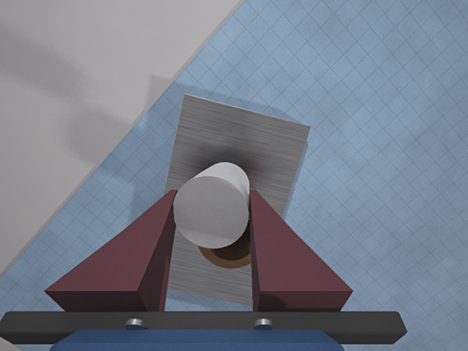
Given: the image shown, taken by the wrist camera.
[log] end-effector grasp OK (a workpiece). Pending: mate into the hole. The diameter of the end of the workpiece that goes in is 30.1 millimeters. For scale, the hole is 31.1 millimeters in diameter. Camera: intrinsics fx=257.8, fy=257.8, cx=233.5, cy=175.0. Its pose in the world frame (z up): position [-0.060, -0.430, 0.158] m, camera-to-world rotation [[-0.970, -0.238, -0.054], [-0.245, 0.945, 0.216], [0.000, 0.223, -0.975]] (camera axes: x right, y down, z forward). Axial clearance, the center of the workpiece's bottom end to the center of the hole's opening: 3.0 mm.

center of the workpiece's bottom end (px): (225, 185)
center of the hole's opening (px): (231, 237)
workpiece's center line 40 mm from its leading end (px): (210, 212)
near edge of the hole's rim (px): (232, 213)
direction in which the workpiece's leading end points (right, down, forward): [0.12, -0.24, 0.96]
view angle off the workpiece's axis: 19 deg
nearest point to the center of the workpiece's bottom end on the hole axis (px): (231, 239)
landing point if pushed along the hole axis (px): (225, 184)
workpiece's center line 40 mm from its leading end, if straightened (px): (222, 211)
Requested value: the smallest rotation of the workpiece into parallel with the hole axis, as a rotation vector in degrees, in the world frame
[3, -7, 0]
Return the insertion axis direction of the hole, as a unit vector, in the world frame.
[0.00, 0.00, -1.00]
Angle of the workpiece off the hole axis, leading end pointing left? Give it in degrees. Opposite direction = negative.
-7
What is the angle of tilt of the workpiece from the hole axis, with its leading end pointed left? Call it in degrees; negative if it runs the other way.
-7
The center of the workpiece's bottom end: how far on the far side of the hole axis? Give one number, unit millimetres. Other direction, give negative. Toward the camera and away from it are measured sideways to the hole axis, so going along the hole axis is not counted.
-32.9
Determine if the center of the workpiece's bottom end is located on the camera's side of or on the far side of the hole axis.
camera's side
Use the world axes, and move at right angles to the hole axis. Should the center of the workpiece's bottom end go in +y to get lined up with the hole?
yes
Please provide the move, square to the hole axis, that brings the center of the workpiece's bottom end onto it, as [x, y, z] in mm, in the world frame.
[-11.4, 31.3, 0.0]
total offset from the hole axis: 33.3 mm
